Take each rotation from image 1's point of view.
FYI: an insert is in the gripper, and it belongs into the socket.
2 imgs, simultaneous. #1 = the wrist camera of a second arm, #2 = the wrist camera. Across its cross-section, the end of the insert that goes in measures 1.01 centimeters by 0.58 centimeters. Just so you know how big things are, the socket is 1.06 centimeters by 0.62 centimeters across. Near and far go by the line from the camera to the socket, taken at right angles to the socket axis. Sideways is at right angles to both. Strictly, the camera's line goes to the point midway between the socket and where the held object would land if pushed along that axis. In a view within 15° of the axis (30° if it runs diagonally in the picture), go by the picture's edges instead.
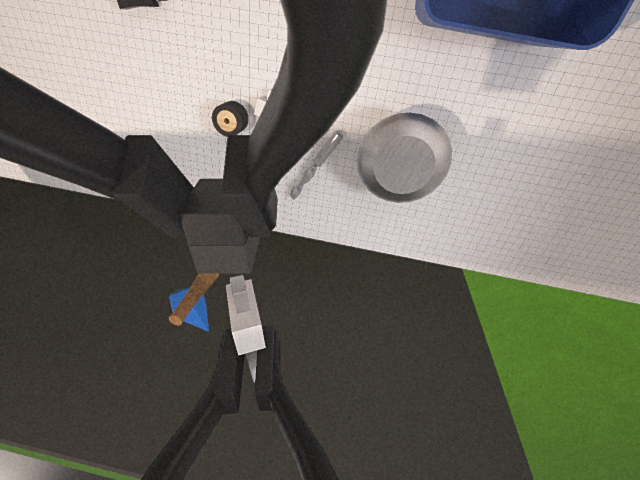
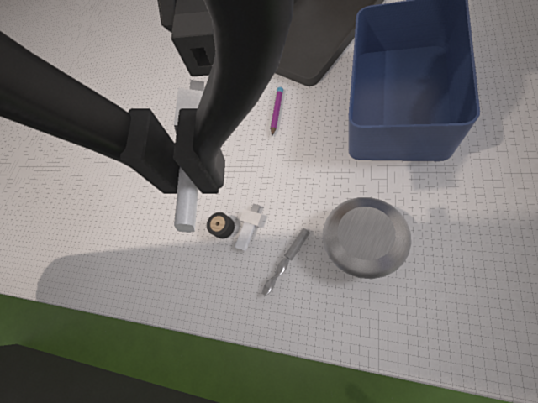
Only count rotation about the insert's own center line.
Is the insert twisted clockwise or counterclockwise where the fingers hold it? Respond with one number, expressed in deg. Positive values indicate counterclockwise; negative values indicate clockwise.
+13
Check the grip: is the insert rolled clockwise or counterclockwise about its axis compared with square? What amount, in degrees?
13 deg counterclockwise
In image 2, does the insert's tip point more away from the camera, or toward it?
away
